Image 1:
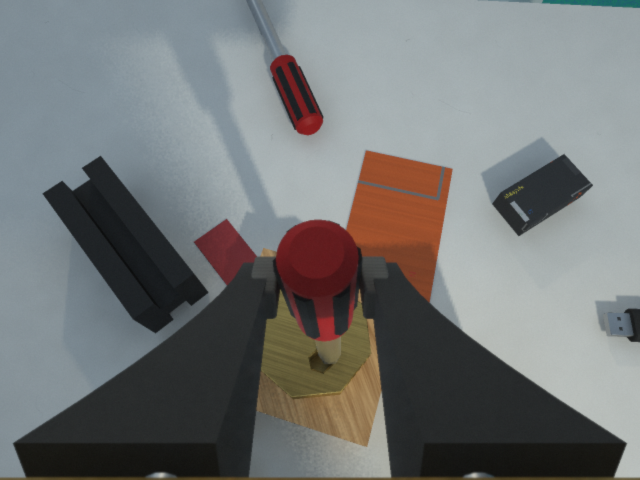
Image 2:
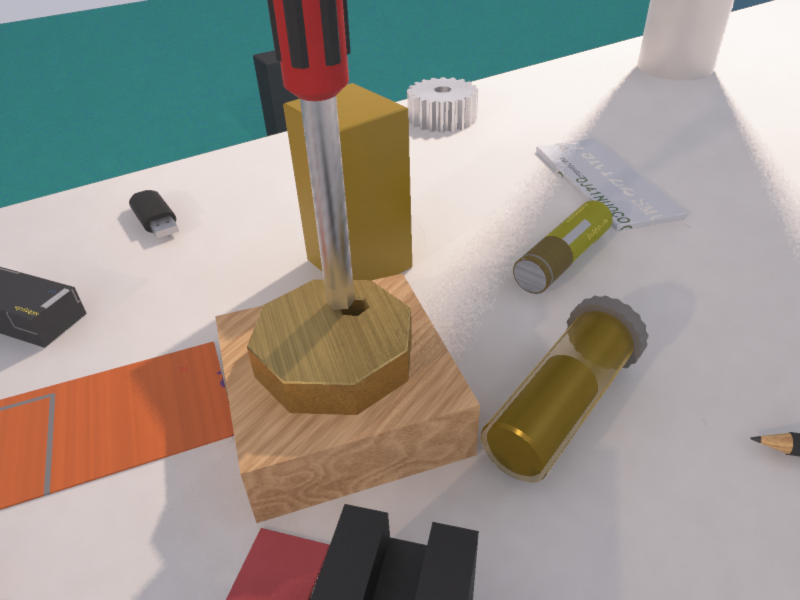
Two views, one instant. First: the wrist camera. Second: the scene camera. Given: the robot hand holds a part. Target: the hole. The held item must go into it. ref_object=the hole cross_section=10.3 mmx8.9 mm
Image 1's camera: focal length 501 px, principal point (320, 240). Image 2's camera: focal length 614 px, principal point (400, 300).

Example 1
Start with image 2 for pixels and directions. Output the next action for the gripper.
Tilt the part's rear end 2° farther from the camera, pivoting on its tip. Turn it 17° clockwise, as seen from its rear end. Move the part 4.2 mm right and 2.4 mm closer to the camera. Then slide it straight in.

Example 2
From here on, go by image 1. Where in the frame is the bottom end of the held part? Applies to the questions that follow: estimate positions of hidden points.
(329, 354)

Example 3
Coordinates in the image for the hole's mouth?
(320, 360)

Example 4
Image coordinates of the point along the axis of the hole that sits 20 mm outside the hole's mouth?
(320, 353)

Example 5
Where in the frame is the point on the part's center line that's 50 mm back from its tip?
(326, 331)

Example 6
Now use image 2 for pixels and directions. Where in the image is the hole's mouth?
(353, 306)

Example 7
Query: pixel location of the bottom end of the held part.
(340, 302)

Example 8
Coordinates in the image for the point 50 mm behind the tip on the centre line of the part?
(326, 176)

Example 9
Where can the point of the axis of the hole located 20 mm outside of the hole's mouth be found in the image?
(348, 259)

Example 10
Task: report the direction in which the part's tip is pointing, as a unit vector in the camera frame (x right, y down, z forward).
[0.02, 0.75, 0.66]

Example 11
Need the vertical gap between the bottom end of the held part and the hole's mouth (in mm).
0.3 mm

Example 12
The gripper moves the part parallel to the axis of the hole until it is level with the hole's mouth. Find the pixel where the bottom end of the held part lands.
(340, 303)

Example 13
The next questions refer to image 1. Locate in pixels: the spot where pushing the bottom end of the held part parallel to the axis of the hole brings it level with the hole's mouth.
(329, 354)

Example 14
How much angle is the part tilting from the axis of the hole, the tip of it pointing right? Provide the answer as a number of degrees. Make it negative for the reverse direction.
2
